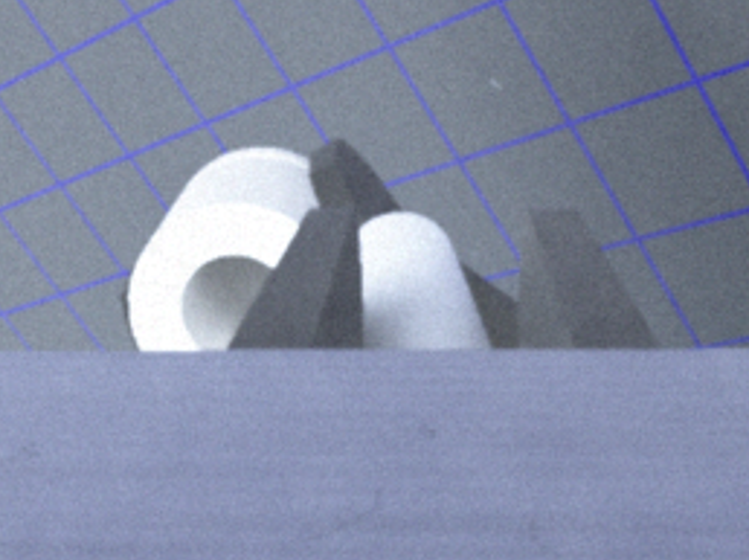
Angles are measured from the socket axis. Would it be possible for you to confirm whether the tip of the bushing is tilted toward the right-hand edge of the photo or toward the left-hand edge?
It is tilted toward the left-hand edge.
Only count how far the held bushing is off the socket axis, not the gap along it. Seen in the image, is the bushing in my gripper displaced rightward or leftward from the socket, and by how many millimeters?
Rightward, 12 mm
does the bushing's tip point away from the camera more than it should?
no
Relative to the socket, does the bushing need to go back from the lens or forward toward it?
Back from the lens, 8 mm.
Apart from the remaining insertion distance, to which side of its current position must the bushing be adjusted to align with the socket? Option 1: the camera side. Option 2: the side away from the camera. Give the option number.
2
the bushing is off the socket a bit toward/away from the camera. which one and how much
toward, 8 mm
